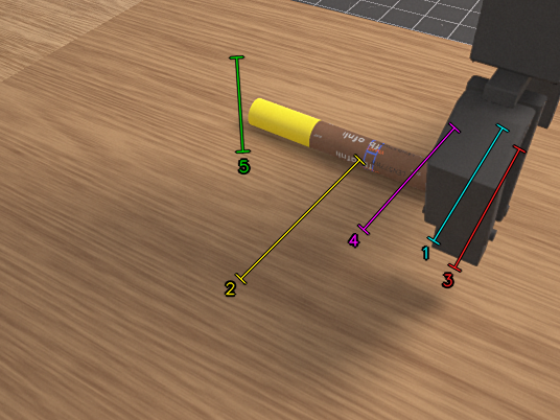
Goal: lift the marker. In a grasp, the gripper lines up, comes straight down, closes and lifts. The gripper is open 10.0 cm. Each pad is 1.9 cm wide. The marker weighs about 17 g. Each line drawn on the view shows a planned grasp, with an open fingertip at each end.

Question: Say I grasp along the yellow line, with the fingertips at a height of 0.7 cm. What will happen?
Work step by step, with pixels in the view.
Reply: Open fingertips: (240, 278) and (359, 159)
Way in: a finger hits the marker at (351, 136).
Answer: A finger hits the marker on the way in.
